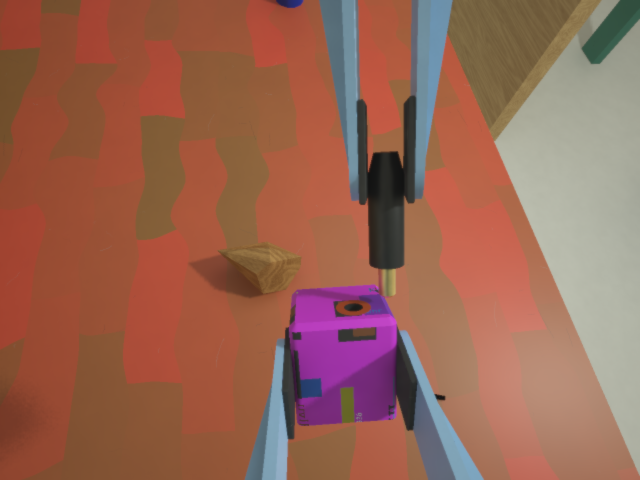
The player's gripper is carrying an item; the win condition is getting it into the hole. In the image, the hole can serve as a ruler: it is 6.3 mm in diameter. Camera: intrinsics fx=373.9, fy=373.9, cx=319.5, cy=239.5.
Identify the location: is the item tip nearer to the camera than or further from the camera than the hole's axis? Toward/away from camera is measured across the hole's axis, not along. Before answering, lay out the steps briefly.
Tip at (387, 295), hole at (353, 307)
Gap along the axis ≈ 3.2 mm
Pushed straight in, it lands at (387, 304)
Its miss has a component of 3.2 px further from the camera
Scale that way ≈ 1.34 px/mm
Offset = 3.2 / 1.34 = 2.4 mm
Answer: further
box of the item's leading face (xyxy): [381, 292, 393, 297]
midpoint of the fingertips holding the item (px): (386, 198)
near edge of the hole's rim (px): (353, 311)
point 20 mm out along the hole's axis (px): (351, 249)
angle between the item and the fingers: 0°
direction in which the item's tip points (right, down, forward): [0.06, 0.96, 0.26]
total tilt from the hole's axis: 0°
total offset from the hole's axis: 11.3 mm
